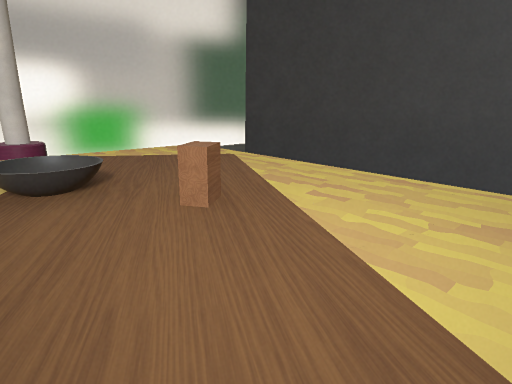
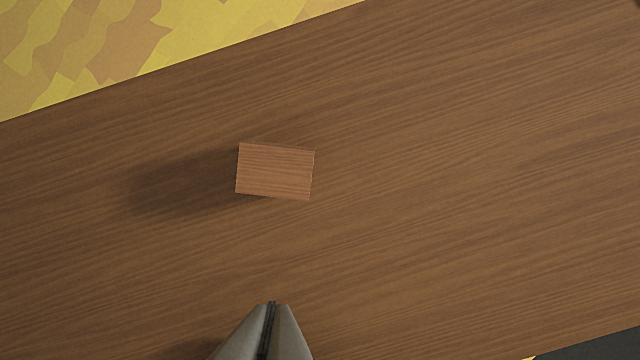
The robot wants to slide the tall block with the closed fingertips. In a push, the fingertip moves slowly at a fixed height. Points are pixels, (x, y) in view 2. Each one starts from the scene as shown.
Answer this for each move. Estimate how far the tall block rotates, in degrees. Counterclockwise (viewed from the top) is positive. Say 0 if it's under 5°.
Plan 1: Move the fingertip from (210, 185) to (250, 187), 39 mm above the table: 18
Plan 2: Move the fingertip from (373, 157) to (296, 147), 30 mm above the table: 19
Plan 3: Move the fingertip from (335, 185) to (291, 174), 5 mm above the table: -43
